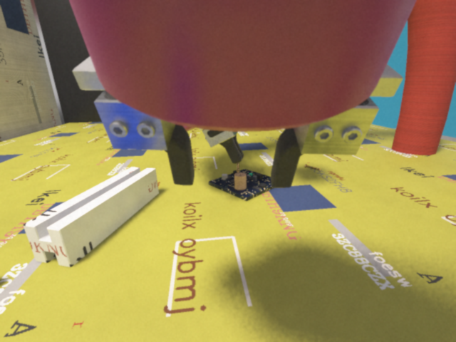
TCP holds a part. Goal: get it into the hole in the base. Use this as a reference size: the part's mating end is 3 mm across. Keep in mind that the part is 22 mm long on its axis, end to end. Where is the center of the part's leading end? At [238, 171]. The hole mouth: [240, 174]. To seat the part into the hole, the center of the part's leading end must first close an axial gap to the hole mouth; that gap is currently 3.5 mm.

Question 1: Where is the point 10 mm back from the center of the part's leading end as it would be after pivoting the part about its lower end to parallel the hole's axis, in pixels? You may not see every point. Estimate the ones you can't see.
[238, 162]

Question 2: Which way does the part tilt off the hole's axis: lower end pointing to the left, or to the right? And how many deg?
0.1° right

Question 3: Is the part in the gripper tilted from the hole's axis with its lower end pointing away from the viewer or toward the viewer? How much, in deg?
Unclear from this view: somewhere between 11.0° toward and 52.0° away. A closer look or another angle would help.

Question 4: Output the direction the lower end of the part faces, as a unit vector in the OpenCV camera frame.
[0.03, 0.83, 0.55]

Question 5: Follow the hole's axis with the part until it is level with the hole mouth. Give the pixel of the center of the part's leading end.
[238, 175]

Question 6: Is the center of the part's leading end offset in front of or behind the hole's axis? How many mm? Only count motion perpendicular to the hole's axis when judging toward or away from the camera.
Hard to tell from this view: probably between 11 mm in front and 2 mm behind. A closer look or another angle would help.

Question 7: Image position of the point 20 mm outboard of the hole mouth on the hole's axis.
[240, 156]

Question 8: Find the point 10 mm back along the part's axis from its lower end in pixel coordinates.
[238, 163]

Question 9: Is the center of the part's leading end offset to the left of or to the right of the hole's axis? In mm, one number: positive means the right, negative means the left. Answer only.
-2

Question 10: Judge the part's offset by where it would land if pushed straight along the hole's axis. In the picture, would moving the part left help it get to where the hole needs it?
No
